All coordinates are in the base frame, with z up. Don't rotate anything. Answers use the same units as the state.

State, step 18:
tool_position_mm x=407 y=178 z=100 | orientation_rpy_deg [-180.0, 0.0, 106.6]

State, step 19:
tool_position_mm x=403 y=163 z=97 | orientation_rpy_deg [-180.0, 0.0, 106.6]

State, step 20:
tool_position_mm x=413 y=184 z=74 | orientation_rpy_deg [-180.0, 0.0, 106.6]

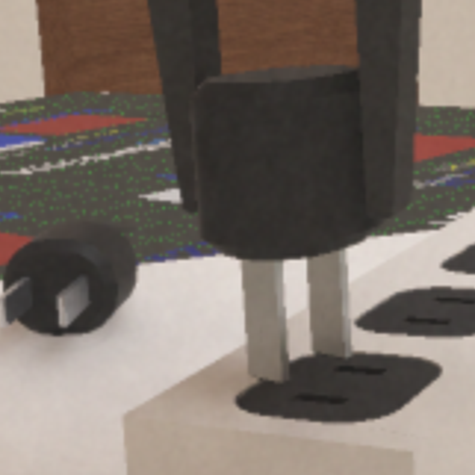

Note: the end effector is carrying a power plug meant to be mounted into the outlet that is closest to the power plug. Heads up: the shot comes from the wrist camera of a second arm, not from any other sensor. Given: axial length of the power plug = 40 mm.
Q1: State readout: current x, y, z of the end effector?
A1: x=413 y=184 z=74
